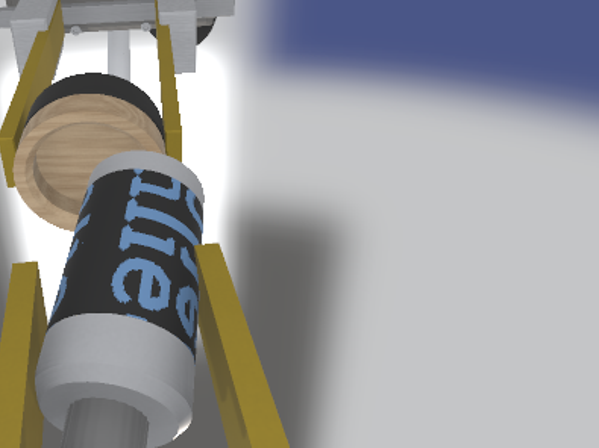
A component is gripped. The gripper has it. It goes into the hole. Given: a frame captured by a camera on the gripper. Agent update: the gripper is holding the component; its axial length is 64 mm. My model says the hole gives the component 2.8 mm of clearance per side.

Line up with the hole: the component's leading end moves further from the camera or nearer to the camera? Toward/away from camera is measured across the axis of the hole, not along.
further

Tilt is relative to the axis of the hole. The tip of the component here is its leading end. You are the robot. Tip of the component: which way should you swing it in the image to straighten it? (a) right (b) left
b

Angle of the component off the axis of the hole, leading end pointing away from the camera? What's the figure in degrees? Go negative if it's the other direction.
-8

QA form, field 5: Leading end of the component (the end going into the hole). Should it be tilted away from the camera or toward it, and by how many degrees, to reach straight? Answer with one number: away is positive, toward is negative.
8°

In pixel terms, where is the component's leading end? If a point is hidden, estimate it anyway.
[146, 187]

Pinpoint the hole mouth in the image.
[90, 176]

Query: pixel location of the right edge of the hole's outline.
[148, 179]

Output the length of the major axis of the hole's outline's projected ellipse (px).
117

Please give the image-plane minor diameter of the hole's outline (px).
92

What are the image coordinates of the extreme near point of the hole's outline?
[91, 128]

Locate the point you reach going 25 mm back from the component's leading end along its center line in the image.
[131, 277]

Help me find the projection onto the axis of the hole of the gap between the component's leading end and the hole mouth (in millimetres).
21.8

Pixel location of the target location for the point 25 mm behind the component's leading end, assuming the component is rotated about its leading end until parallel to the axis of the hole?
[148, 267]

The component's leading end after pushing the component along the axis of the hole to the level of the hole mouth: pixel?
[145, 136]

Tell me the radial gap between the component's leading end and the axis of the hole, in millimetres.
20.8
